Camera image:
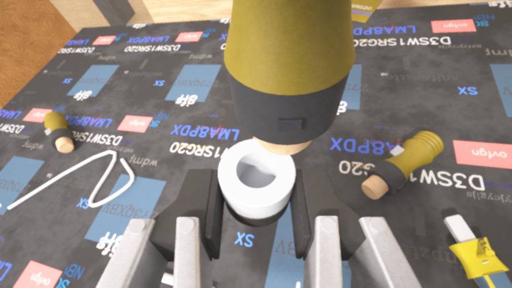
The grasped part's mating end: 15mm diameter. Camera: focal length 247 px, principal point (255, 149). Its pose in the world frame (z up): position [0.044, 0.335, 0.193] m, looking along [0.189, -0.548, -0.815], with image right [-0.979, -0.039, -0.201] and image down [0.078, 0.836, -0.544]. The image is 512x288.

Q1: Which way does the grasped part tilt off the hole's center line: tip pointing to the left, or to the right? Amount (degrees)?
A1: Right, 3°
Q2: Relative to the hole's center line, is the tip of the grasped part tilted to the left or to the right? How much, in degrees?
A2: Right, 3°
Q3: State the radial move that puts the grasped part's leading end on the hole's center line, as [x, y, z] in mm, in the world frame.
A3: [7.1, -5.2, 1.3]
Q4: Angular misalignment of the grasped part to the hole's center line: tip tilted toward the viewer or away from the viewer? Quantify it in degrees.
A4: 0°
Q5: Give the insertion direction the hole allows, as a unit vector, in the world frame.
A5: [0.19, 0.02, -0.98]
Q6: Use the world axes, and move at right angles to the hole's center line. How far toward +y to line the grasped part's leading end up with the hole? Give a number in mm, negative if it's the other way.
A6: -5.2
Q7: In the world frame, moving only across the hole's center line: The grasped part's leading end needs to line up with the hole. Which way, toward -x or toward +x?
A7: +x
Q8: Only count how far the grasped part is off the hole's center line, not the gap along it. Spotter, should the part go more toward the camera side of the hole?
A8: No
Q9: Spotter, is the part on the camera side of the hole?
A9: Yes
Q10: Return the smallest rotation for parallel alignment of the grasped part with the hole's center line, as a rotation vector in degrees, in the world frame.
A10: [0, -3, 0]
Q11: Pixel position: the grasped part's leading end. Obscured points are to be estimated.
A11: (283, 134)
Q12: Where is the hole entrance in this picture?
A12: (256, 169)
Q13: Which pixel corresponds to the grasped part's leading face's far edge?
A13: (283, 116)
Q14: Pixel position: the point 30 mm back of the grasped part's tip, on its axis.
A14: (289, 18)
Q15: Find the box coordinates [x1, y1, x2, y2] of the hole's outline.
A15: [235, 152, 277, 188]
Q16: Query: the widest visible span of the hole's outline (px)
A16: 42 px
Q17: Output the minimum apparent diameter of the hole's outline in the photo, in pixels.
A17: 36 px
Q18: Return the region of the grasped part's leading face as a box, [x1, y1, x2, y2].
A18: [258, 116, 308, 155]
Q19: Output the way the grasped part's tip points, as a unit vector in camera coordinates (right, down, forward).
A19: [0.06, 0.57, 0.82]
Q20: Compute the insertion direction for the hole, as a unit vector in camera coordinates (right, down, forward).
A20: [0.01, 0.56, 0.83]
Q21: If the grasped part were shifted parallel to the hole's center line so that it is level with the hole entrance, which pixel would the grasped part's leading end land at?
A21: (276, 182)
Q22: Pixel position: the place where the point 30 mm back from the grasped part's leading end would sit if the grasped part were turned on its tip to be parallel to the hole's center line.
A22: (299, 19)
